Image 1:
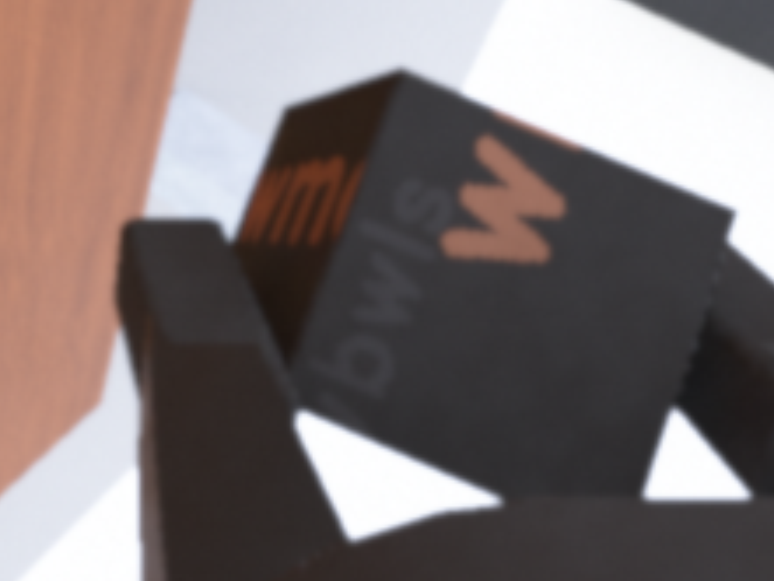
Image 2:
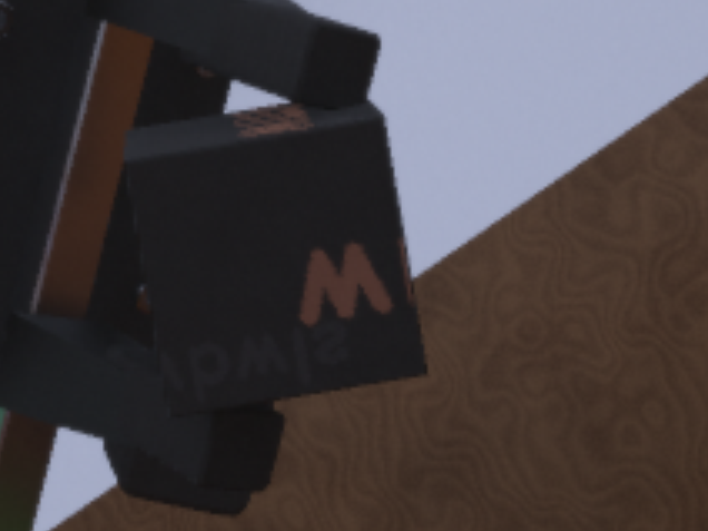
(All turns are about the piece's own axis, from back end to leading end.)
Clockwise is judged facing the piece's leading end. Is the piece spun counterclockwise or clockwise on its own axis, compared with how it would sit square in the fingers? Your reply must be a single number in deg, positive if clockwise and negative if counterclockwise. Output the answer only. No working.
-24

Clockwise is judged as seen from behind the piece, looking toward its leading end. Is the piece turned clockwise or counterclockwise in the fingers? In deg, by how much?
Clockwise, 24°

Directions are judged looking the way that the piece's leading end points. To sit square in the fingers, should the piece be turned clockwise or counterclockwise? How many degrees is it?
Counterclockwise, 24°

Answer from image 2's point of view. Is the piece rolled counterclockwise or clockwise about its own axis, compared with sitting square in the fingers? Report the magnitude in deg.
Counterclockwise, 24°

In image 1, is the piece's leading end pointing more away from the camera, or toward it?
Away
